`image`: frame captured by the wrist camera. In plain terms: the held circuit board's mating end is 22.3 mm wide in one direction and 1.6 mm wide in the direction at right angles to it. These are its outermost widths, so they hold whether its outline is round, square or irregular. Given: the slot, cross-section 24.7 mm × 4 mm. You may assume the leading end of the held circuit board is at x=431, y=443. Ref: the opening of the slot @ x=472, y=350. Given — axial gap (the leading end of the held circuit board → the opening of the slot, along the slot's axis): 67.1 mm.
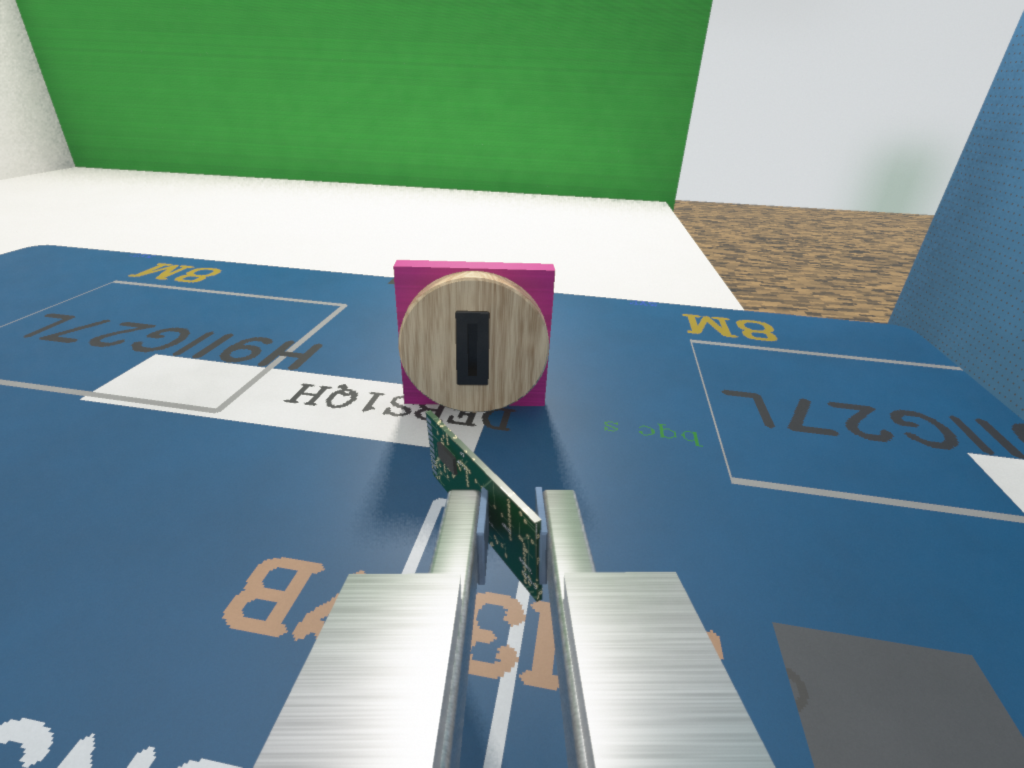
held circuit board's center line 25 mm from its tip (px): x=467, y=482
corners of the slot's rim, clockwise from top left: x=467, y=323, x=477, y=323, x=477, y=376, x=467, y=375
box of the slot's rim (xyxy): [467, 323, 477, 376]
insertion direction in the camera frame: [-0.03, -0.51, 0.86]
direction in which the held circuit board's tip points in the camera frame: [-0.51, -0.34, 0.79]
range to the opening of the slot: 22.1 cm
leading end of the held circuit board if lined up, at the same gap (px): x=465, y=448
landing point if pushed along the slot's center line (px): x=447, y=346
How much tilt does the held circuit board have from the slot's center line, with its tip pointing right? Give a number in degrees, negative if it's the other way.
-27
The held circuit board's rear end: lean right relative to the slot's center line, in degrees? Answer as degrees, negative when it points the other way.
+27
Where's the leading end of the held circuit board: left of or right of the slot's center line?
left
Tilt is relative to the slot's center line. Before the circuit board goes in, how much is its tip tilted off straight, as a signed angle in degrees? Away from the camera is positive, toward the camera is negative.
+12°
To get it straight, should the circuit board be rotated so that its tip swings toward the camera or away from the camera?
Toward the camera
